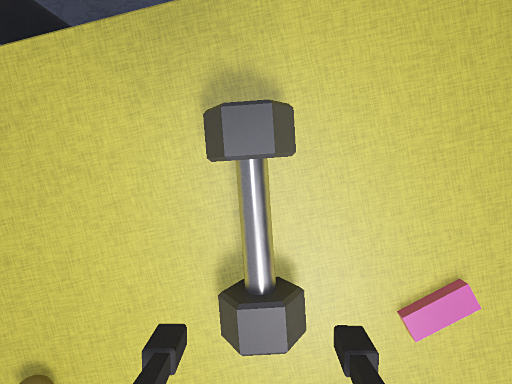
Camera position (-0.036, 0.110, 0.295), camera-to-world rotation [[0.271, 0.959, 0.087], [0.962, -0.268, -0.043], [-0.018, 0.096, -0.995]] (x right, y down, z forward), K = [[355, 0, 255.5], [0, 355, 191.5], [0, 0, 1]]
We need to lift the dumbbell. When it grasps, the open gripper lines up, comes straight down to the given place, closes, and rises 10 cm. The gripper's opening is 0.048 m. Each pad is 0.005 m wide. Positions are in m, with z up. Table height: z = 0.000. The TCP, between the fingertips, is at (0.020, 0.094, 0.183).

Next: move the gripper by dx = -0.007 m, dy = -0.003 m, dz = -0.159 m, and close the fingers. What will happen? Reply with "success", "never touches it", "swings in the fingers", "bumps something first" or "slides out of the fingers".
success

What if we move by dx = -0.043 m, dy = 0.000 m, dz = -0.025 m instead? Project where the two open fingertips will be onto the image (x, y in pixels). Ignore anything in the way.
(168, 200) and (292, 200)

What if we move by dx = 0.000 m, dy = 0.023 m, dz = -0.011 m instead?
(256, 302) and (390, 303)
